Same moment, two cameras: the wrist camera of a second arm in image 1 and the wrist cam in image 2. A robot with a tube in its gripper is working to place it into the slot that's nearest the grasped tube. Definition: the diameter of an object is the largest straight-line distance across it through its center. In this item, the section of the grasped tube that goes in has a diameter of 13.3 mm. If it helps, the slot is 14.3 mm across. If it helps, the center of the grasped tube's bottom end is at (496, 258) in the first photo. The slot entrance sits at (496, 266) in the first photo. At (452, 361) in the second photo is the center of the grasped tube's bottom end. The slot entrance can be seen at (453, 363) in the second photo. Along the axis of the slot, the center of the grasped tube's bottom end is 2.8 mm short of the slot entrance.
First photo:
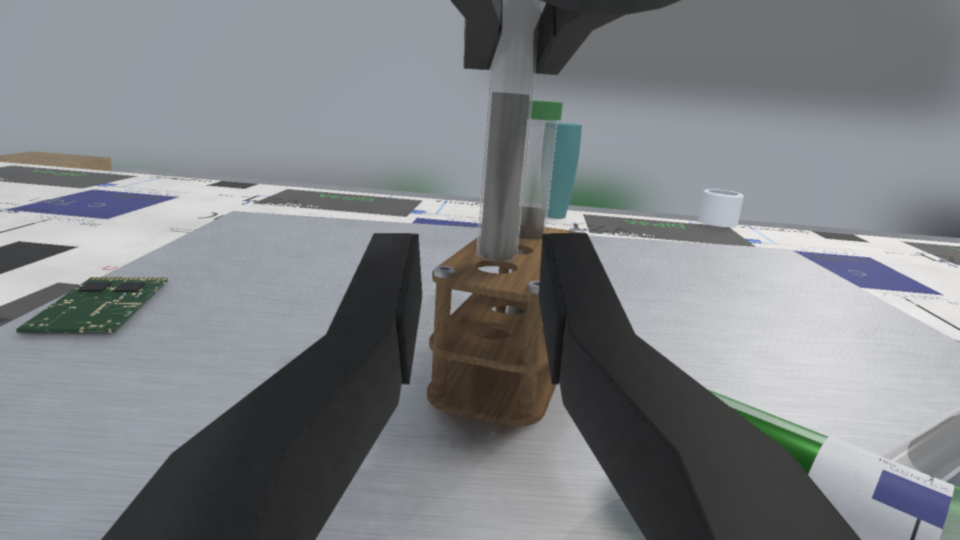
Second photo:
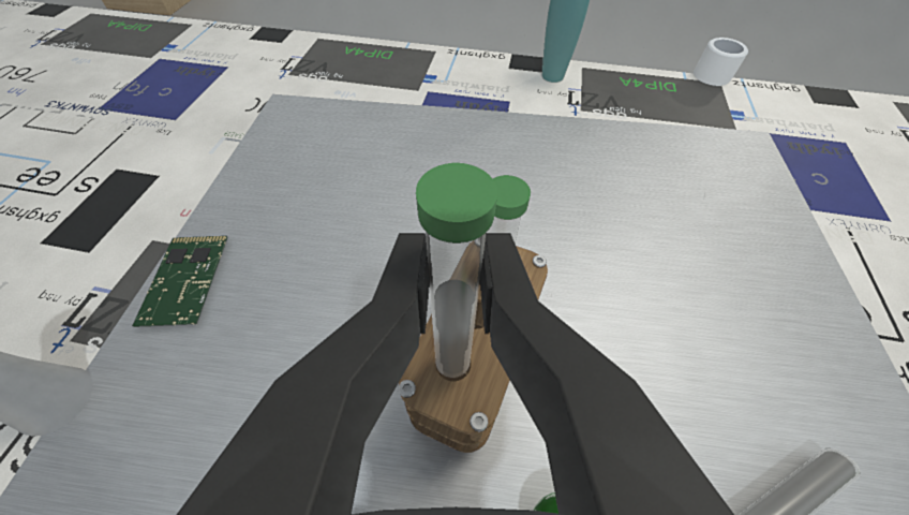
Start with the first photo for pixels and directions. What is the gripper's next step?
It's lined up and straight, so guide it straight in.
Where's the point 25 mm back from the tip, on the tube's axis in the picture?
(503, 182)
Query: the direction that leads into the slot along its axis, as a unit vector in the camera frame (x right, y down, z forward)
[-0.07, 0.95, 0.31]
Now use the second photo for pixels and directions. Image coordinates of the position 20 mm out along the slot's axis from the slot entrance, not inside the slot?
(453, 343)
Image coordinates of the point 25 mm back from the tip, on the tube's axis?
(453, 335)
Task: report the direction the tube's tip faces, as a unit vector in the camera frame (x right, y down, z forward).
[-0.01, 0.57, 0.82]
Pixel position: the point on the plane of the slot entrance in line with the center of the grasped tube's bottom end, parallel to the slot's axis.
(452, 364)
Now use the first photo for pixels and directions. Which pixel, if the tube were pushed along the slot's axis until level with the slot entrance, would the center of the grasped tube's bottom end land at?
(495, 266)
